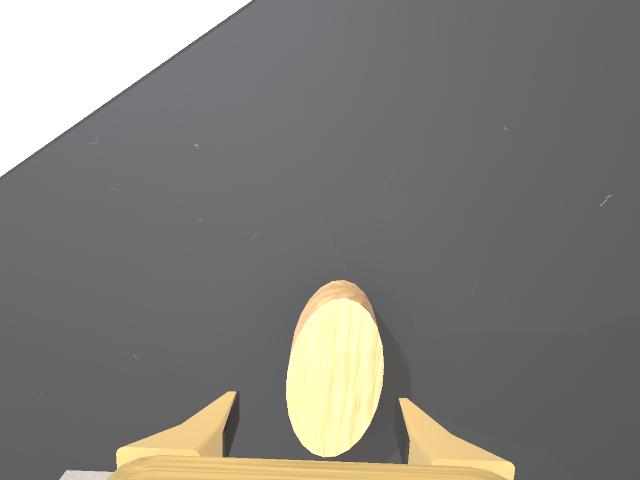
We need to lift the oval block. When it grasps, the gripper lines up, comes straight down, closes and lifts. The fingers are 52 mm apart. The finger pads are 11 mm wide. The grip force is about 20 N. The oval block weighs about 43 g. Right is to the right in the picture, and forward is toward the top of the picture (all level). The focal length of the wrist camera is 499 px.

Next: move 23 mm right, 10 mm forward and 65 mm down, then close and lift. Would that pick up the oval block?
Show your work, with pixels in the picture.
Open fingertips: (312, 309) and (426, 313)
Their height above the table: 17 mm
Way in: a finger hits the oval block at (311, 328).
Answer: No.

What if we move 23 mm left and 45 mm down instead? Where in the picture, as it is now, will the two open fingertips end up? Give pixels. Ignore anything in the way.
(203, 348) and (326, 352)

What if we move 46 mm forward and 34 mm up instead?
(209, 312) and (418, 320)
